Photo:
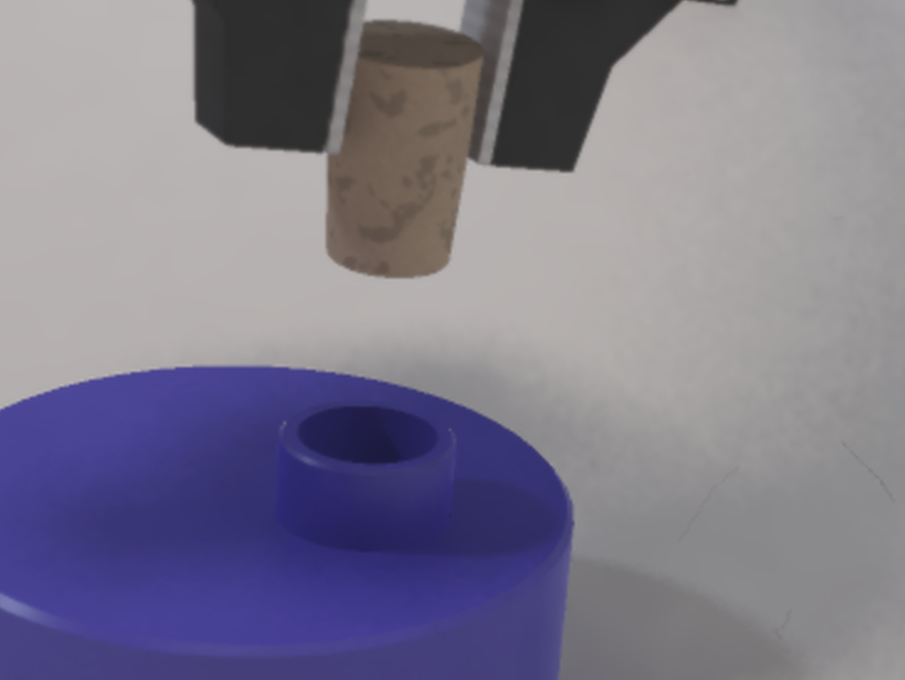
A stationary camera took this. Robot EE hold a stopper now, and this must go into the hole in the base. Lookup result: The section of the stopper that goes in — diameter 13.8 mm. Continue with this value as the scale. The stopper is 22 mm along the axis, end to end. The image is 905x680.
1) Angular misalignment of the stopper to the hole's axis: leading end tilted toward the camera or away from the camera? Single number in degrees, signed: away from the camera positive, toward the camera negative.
4

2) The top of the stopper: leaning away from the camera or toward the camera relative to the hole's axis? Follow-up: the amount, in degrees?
4° toward

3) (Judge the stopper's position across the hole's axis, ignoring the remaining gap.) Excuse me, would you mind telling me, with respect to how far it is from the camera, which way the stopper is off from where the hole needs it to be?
Too near the camera
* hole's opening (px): (368, 434)
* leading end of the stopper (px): (388, 253)
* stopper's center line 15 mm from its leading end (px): (401, 112)
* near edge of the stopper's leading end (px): (386, 278)
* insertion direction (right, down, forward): [-0.11, 0.94, 0.32]
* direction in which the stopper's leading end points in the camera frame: [-0.13, 0.92, 0.38]
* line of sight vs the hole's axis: 66°
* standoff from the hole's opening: 20.3 mm
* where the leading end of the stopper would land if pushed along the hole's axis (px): (375, 438)
